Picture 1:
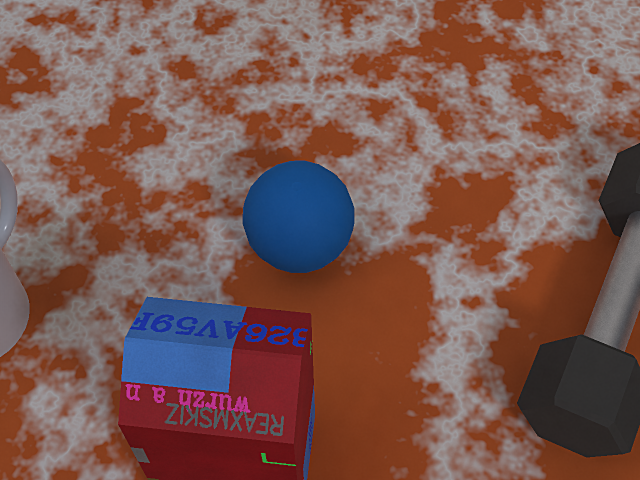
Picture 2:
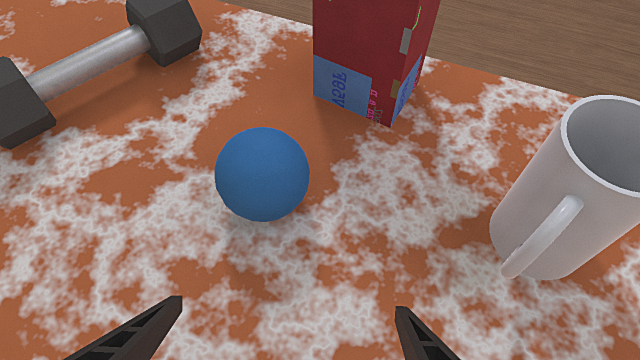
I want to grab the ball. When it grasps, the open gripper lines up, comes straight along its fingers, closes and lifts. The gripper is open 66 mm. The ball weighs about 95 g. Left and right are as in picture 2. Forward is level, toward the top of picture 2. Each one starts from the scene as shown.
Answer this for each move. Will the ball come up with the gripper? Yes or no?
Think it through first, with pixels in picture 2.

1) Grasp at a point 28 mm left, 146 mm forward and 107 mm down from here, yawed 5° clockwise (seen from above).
Open fingertips: [215, 135] and [310, 145]
Their height above the table: 56 mm
Way in: clear.
The fingers overlap it by 16 mm from their tips.
They meet a corner or a slope.
That's too steep for friction to hold.
Answer: No

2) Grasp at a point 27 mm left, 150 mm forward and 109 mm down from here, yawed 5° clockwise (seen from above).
Open fingertips: [218, 132] and [312, 142]
Their height above the table: 53 mm
Way in: clear.
The fingers overlap it by 20 mm from their tips.
They meet a corner or a slope.
That's too steep for friction to hold.
Answer: No
